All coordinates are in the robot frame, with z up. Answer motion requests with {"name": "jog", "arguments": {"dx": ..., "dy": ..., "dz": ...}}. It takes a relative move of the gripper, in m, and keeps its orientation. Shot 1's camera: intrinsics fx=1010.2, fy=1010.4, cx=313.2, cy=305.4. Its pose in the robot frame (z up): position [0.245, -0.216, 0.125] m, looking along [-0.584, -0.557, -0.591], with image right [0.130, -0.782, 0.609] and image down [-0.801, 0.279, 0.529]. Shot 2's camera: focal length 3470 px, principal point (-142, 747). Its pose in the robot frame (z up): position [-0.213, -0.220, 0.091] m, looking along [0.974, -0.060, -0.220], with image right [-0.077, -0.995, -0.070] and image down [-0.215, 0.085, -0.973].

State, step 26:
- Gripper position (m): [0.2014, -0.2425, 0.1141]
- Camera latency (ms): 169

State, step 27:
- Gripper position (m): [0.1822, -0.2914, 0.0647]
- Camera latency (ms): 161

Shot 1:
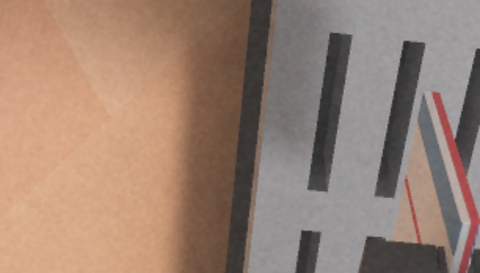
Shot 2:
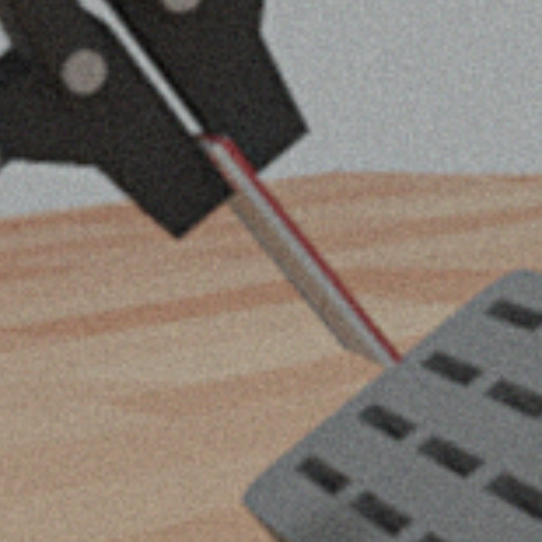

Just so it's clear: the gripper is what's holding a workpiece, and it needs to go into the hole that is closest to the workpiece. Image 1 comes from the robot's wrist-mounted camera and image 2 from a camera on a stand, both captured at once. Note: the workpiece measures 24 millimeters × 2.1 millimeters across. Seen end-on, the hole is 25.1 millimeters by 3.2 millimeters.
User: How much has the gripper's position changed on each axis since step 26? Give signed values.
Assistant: [-0.0192, -0.0489, -0.0494]

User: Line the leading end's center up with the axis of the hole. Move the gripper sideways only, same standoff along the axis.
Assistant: {"name": "jog", "arguments": {"dx": 0.0000, "dy": 0.0003, "dz": -0.0002}}
